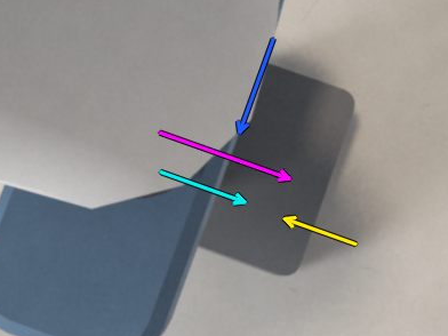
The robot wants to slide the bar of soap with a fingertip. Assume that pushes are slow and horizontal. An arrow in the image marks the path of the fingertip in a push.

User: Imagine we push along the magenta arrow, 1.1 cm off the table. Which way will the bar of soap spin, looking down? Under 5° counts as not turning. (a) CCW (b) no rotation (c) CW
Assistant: b

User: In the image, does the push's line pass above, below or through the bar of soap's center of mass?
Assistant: Through it

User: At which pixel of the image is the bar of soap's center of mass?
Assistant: (264, 169)

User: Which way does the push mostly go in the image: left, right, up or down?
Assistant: right
